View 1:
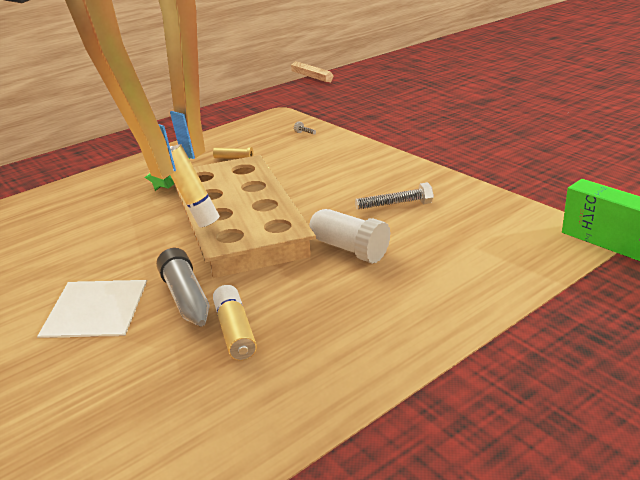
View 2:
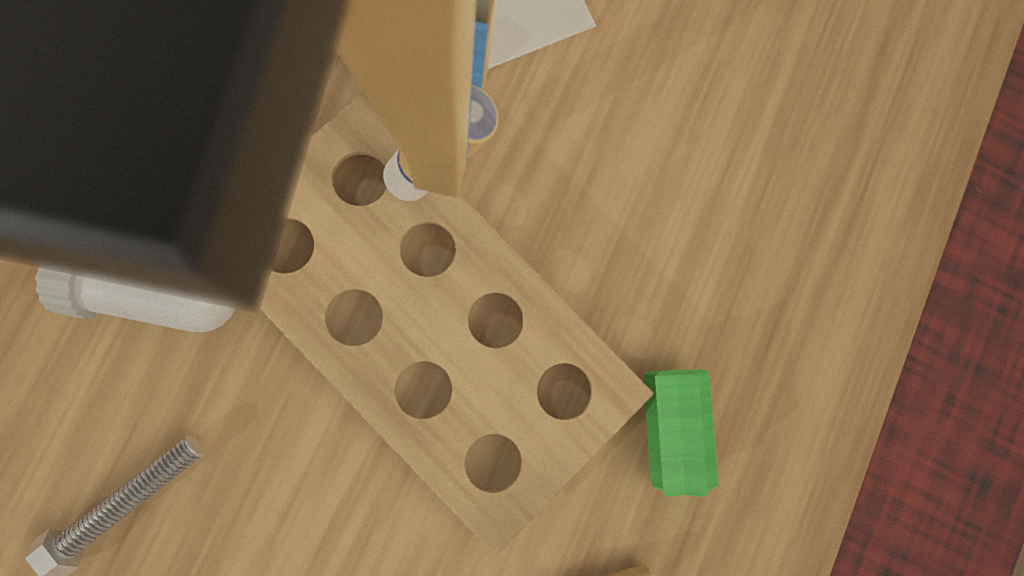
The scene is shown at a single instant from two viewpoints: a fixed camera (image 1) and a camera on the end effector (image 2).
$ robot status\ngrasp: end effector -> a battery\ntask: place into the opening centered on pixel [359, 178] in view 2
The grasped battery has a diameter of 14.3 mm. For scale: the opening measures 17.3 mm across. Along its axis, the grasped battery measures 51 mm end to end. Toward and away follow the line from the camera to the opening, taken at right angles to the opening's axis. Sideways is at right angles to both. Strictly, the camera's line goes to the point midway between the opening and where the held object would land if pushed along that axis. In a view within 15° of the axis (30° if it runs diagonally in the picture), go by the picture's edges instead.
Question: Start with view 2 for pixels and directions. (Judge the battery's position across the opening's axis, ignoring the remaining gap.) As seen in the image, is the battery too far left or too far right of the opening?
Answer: Too far right
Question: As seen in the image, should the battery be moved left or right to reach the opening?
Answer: Left
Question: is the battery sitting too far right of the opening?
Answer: yes
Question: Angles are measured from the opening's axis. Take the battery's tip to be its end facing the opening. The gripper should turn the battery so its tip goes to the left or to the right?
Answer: So the tip goes to the right.
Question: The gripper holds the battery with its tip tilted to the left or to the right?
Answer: The tip is tilted to the left.
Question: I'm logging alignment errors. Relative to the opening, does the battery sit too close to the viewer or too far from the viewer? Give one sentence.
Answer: It sits too close to the viewer.
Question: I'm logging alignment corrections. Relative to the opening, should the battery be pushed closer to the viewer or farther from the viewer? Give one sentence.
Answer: It should be pushed farther from the viewer.
